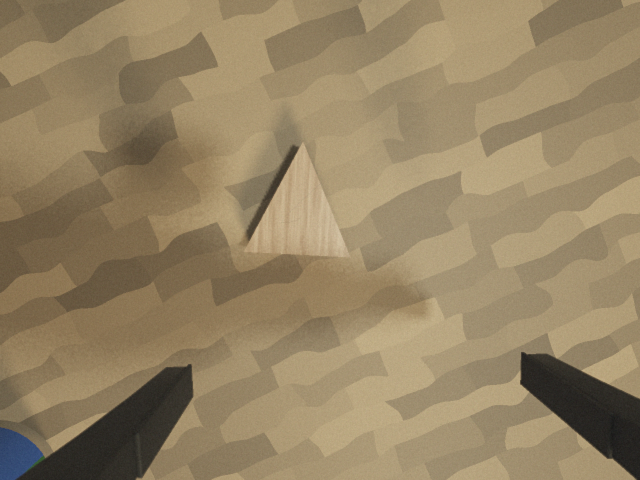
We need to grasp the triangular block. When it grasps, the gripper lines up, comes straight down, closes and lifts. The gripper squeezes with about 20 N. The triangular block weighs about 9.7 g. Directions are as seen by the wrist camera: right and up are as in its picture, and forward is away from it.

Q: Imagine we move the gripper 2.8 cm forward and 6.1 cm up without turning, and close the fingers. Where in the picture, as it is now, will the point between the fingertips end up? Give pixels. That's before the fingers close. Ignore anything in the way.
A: (350, 190)

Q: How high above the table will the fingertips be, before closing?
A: 2.3 cm

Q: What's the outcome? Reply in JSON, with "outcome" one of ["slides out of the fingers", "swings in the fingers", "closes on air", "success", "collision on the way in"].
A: {"outcome": "closes on air"}
